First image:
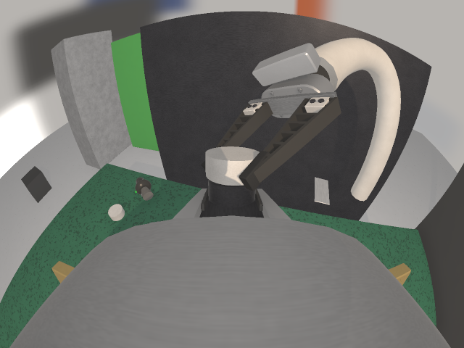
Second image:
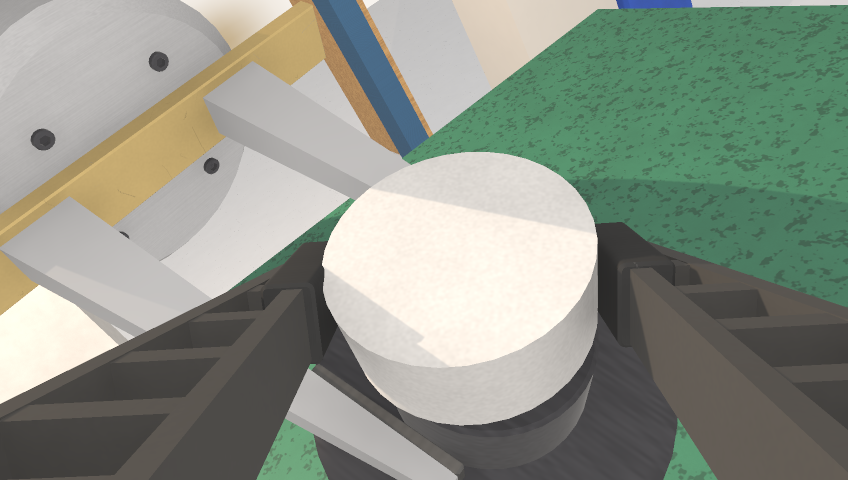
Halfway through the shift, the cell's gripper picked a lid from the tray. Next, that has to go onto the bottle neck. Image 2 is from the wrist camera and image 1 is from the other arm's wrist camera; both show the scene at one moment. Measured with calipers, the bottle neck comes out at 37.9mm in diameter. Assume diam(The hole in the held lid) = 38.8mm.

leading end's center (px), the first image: (232, 174)
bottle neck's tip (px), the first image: (232, 178)
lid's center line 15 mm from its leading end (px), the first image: (233, 155)
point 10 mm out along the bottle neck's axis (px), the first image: (232, 166)
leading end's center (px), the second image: (471, 310)
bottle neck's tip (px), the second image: (487, 329)
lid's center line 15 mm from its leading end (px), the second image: (456, 254)
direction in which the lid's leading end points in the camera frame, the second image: [0.21, 0.65, 0.73]
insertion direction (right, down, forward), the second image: [0.09, 0.62, 0.78]
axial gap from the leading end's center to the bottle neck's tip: 4 mm
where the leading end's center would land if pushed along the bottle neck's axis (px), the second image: (472, 323)
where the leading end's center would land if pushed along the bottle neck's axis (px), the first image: (232, 179)

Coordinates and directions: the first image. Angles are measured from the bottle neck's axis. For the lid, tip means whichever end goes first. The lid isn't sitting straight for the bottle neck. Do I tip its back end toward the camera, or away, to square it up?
Away

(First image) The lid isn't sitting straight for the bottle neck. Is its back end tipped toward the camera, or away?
Toward

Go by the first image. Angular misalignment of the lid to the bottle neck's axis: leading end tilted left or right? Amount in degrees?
left, 1°

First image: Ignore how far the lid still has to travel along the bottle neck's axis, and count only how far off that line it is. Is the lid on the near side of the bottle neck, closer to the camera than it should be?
Yes

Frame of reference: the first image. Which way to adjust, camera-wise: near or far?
Far.
